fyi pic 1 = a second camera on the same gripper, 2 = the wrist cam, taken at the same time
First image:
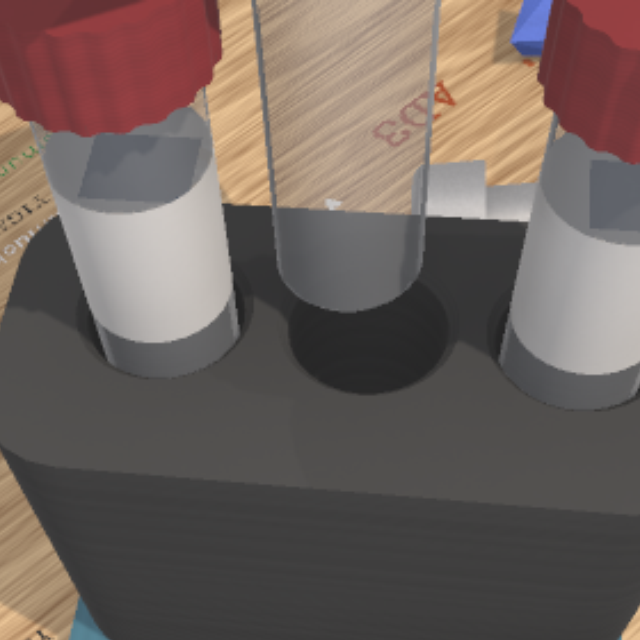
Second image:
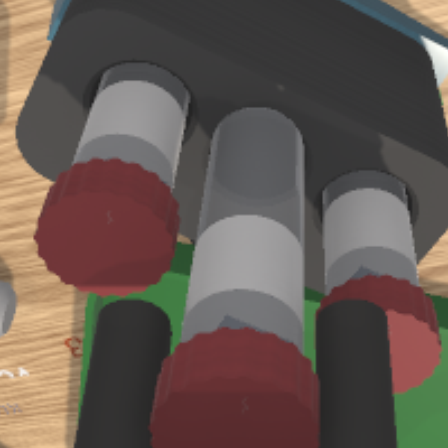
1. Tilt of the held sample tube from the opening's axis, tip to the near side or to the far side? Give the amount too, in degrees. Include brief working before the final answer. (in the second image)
If it were straight, the held sample tube would be seen about 34° from end-on
It's seen about 32° from end-on
Its back end leans 34 - 32 = 2° to the near side, so its tip points to the far side
Answer: Far side, 2 deg
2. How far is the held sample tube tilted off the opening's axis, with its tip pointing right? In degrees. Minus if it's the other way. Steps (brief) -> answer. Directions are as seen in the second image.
Tip at (257, 144)
50 mm back along its center line: (244, 315)
If it were straight, that would be at (245, 326)
The difference has a component of 1.8 px left
At about 6.53 px/mm, that's 1.8 / 6.53 = 0.3 mm
Its back end leans asin(0.3 / 50) = 0° that way
Answer: 0
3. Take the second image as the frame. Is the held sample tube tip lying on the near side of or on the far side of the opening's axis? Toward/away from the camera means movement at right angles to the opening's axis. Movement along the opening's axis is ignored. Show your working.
The second image: tip at (257, 144), opening at (257, 163)
The first image: tip at (349, 263), opening at (368, 321)
Let g be the gap along the axis, d the offset away from the second image's camera, and s the offset to the right in the second image
s ≈ -0.2 mm
In the second image it looks -3.7 mm out along the axis: 0.58 g + 0.81 d = -3.7
In the first image it looks 6.7 mm out along the axis: 0.69 g - 0.68 d + 0.25 s = 6.7
Solving: g = 3.1 mm, d = -6.8 mm
Answer: Near side
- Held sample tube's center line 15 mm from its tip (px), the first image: (348, 149)
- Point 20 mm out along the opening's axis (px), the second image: (253, 225)
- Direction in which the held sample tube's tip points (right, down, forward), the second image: [0.01, -0.56, 0.83]
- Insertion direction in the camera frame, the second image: [0.00, -0.60, 0.80]
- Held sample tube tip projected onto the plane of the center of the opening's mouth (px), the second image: (258, 135)
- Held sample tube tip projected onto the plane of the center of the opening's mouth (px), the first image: (349, 283)
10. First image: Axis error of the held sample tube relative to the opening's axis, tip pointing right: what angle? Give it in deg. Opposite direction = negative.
1
